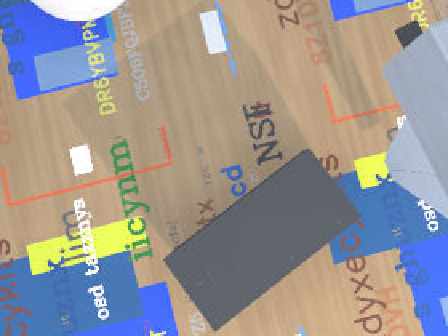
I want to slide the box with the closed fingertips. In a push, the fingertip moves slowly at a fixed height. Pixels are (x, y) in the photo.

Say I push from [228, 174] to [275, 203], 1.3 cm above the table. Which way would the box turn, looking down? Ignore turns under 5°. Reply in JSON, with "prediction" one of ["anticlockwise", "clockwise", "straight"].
{"prediction": "clockwise"}

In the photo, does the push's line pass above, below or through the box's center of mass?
Above it

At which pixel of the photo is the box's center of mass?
[261, 233]

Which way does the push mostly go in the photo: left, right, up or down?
right
